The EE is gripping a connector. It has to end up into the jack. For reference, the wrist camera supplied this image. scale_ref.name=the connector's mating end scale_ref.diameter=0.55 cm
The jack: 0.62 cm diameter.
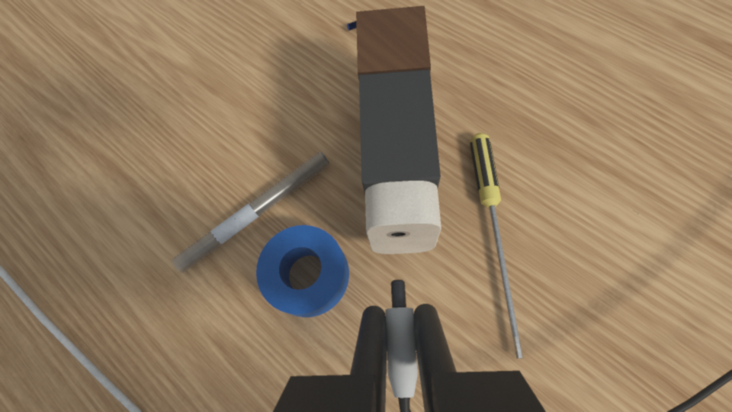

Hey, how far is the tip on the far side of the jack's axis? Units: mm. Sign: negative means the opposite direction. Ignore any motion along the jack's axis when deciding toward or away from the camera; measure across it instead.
-4.8
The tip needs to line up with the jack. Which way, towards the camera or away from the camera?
away
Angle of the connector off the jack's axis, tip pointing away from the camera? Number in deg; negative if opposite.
+1
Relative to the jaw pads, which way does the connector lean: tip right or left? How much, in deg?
0°
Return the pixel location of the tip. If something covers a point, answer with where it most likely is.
(397,280)
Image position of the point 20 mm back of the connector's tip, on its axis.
(400,334)
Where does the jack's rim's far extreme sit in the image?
(398,236)
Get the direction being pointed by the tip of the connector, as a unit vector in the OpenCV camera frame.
[-0.03, -0.93, 0.36]
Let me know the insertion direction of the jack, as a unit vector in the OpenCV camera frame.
[-0.03, -0.94, 0.34]
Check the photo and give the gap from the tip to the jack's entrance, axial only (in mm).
20.0
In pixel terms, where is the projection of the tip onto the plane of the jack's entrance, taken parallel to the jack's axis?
(395,231)
